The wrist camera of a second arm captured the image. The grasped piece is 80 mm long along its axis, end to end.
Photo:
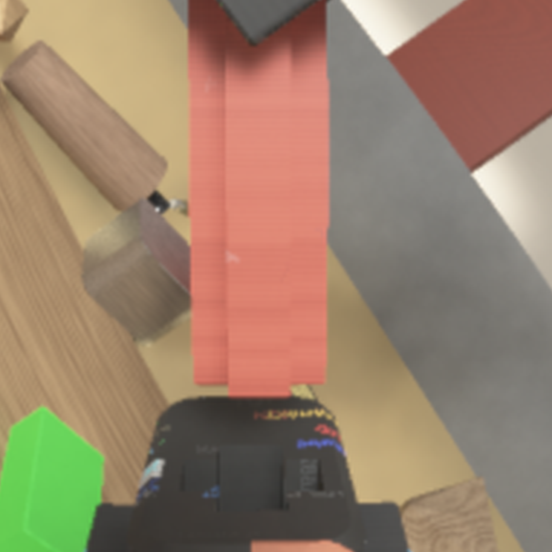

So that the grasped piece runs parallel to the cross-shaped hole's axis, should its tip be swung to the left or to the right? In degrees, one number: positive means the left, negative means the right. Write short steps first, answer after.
Tip at (259, 377)
30 mm back along its center line: (258, 143)
If it were straight, that would be at (259, 144)
The difference has a component of 0.7 px to the left
At about 8.16 px/mm, that's 0.7 / 8.16 = 0.1 mm
Its back end leans asin(0.1 / 30) = 0° that way
Answer: 0
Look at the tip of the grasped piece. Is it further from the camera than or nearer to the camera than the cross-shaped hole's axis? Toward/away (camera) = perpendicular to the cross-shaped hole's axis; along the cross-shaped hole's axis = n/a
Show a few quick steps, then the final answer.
Tip at (259, 377), cross-shaped hole at (251, 475)
Gap along the axis ≈ 11.3 mm
Pushed straight in, it lands at (259, 454)
Its miss has a component of 20.9 px further from the camera
Scale that way ≈ 3.48 px/mm
Offset = 20.9 / 3.48 = 6.0 mm
Answer: Further
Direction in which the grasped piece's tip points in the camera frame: [0.01, 1.00, 0.10]
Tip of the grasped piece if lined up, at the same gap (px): (250, 394)
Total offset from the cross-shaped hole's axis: 6.1 mm
